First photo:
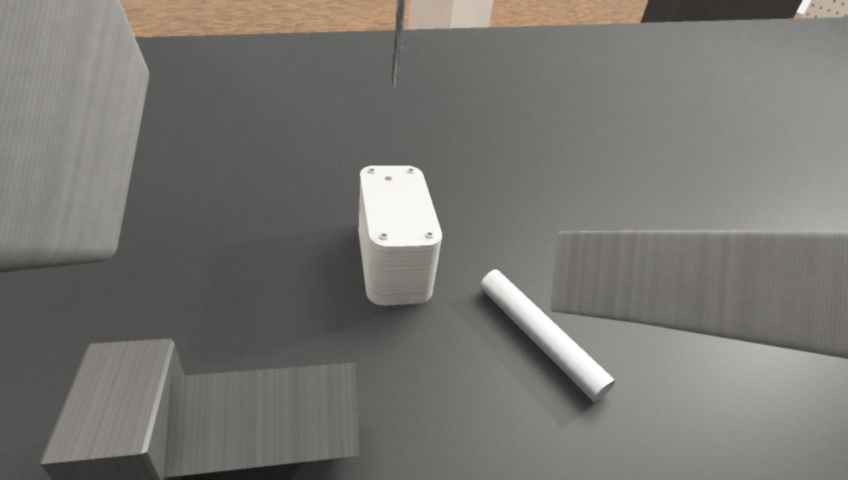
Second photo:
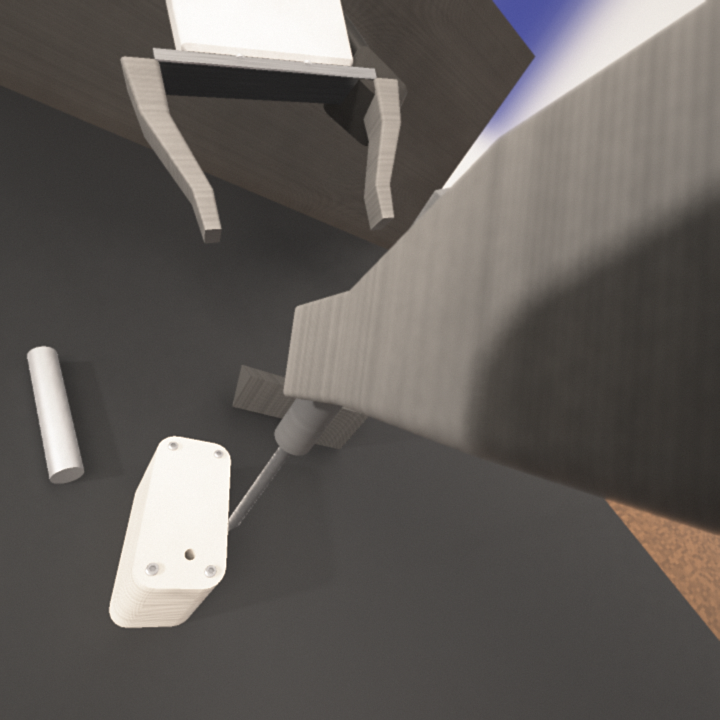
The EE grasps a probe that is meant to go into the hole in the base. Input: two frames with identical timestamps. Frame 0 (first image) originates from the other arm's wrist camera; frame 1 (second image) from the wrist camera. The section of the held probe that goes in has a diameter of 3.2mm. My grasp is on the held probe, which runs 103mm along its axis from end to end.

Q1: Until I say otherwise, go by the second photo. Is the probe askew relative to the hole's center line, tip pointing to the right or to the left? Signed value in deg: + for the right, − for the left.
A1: 1
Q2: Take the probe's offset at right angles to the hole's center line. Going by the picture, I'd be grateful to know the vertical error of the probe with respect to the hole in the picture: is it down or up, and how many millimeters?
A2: Down, 11 mm
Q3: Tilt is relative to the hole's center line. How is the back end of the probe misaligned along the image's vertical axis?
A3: Tilted up
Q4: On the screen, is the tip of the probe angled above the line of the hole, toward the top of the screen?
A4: No
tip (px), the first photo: [393, 87]
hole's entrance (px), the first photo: [388, 178]
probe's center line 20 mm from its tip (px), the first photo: [397, 41]
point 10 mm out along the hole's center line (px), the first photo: [389, 159]
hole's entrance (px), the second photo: [190, 554]
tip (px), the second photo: [227, 530]
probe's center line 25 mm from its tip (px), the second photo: [264, 479]
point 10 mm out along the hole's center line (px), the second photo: [200, 540]
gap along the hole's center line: 39 mm
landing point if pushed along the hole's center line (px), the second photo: [182, 589]
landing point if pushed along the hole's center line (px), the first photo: [388, 165]
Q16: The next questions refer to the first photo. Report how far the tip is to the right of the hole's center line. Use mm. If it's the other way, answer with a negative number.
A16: -1
